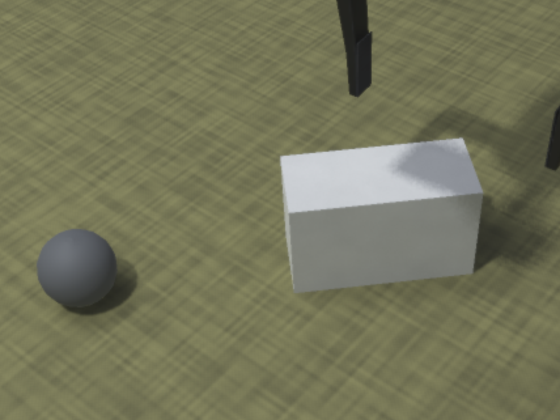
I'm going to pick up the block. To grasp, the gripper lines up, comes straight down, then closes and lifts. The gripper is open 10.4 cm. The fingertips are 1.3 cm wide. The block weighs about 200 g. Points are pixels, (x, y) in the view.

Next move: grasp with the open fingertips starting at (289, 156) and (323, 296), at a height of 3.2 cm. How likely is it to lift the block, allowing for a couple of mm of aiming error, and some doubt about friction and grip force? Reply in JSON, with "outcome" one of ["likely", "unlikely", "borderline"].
{"outcome": "likely"}
